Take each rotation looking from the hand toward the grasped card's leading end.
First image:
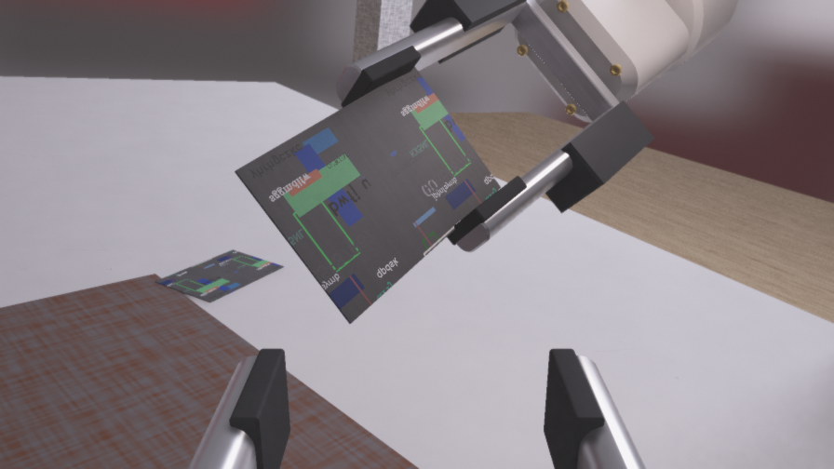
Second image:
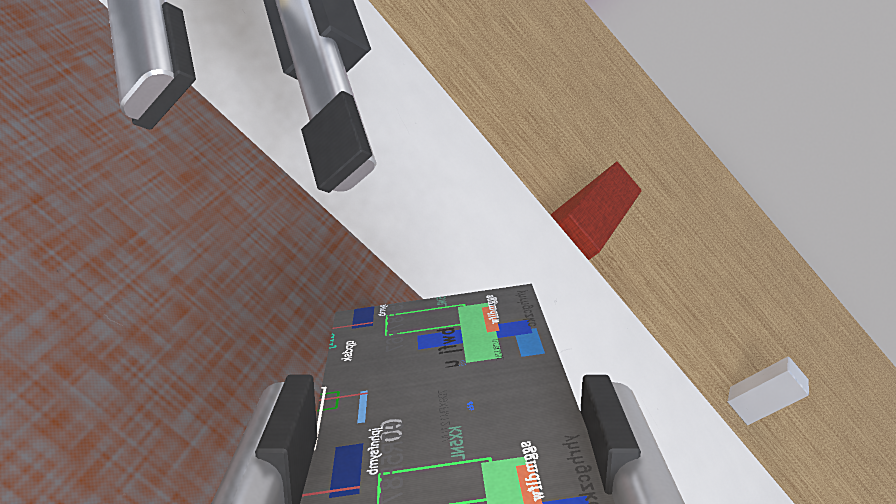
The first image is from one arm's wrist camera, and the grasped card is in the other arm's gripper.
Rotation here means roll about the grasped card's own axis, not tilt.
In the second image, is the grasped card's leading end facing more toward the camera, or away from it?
away
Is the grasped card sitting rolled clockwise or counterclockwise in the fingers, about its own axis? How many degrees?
8° counterclockwise
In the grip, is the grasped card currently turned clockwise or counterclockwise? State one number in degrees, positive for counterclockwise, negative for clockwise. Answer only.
8
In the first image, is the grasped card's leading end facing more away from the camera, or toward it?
toward
